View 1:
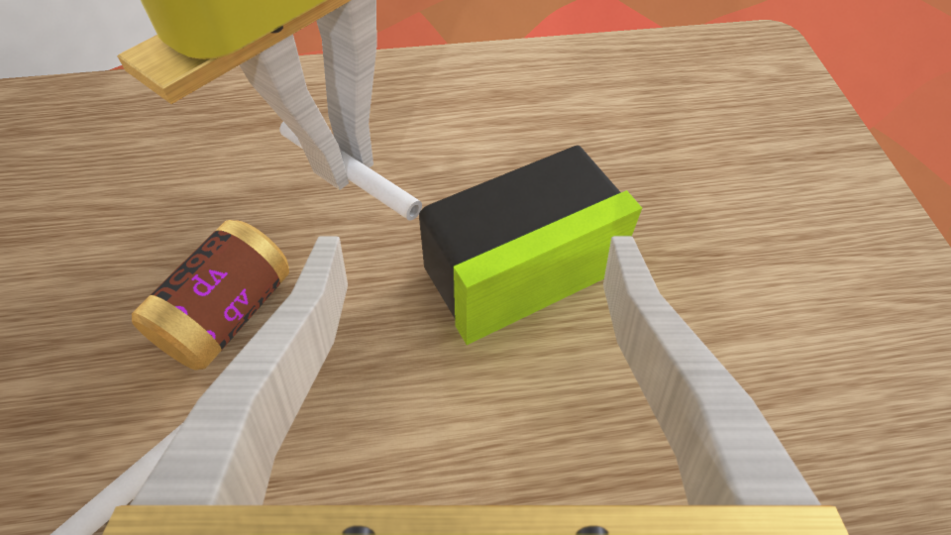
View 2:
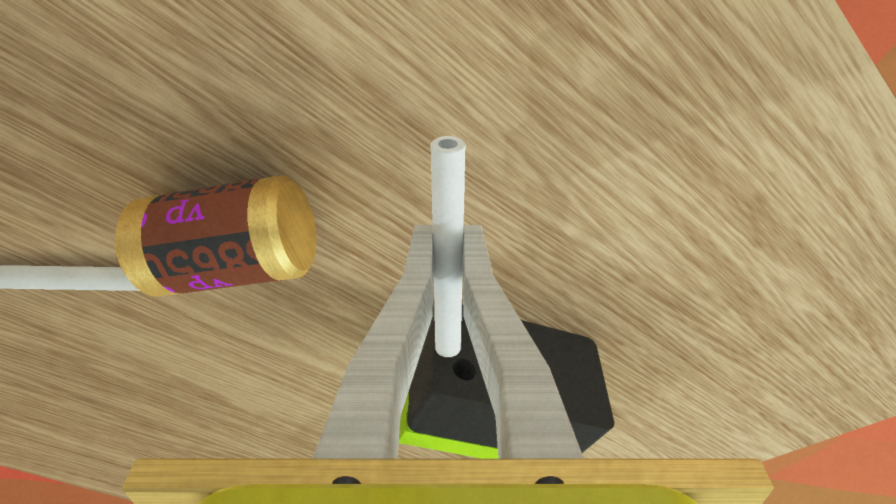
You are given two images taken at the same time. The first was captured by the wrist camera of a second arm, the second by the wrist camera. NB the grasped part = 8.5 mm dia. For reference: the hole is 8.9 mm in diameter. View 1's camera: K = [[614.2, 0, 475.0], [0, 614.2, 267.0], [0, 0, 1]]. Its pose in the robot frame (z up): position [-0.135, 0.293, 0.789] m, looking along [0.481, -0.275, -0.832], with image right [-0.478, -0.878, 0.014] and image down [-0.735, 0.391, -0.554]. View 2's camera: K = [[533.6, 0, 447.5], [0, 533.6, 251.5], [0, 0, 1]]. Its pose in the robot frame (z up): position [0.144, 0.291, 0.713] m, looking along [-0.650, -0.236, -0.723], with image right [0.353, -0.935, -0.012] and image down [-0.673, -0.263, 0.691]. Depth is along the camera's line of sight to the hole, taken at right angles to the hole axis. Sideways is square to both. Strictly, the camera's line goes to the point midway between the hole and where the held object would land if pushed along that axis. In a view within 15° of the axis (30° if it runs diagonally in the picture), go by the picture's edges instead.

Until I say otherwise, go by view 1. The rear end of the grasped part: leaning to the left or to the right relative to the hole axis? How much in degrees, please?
21° left
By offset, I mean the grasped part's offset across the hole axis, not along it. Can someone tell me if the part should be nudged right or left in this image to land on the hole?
It should be nudged right.
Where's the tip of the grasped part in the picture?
(414, 210)
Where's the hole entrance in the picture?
(447, 217)
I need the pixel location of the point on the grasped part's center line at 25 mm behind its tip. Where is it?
(369, 181)
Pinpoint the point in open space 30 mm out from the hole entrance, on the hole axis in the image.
(413, 165)
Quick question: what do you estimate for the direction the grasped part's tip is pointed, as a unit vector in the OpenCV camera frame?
[0.76, 0.51, -0.41]
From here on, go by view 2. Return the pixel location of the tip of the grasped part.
(448, 347)
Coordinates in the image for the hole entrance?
(464, 369)
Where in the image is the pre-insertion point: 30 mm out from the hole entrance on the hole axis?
(499, 319)
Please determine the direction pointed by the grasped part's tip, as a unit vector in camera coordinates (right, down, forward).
[0.00, 0.77, 0.64]
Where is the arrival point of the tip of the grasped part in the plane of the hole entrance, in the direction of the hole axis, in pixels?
(438, 361)
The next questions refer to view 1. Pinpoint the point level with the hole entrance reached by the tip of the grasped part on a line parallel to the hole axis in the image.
(424, 227)
